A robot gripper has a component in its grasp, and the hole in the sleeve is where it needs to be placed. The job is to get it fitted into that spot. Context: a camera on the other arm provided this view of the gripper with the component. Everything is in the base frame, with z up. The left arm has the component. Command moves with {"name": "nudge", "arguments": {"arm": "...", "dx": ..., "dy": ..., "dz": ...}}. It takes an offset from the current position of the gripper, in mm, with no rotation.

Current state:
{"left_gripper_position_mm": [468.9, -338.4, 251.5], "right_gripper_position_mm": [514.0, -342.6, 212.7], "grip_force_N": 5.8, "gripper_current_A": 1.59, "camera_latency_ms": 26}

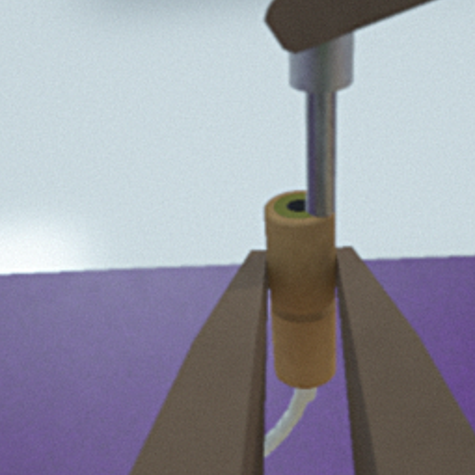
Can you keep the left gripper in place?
{"name": "nudge", "arguments": {"arm": "left", "dx": 0.0, "dy": 0.0, "dz": 0.0}}
